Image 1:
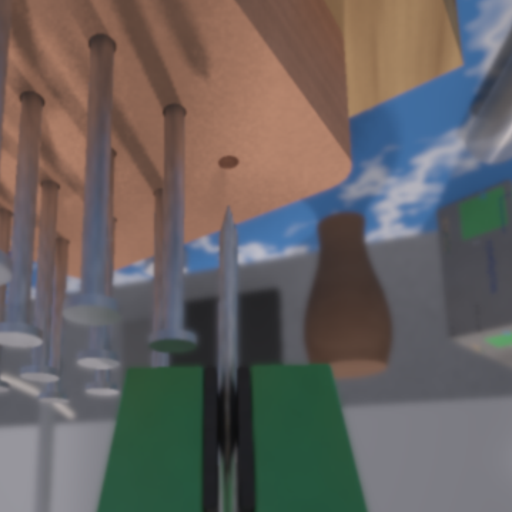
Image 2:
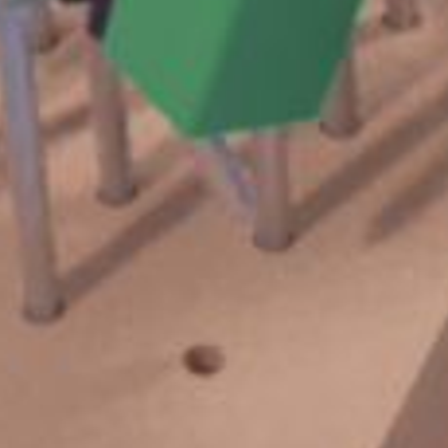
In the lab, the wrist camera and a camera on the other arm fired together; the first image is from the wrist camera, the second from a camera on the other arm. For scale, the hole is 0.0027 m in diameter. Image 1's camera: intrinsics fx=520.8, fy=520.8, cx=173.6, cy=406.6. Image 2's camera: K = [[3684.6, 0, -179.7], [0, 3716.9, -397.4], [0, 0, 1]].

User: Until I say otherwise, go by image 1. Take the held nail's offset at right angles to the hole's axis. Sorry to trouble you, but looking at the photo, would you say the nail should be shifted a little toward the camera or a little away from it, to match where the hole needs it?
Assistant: away
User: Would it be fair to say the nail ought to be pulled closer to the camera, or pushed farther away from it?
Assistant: pushed
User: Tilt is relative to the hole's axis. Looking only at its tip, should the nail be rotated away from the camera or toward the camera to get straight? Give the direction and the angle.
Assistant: Away from the camera, 18°
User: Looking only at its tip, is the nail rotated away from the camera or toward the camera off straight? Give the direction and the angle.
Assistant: Toward the camera, 18°
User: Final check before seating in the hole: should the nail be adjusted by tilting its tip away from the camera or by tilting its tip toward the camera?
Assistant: It should be adjusted by tilting its tip 18° away from the camera.
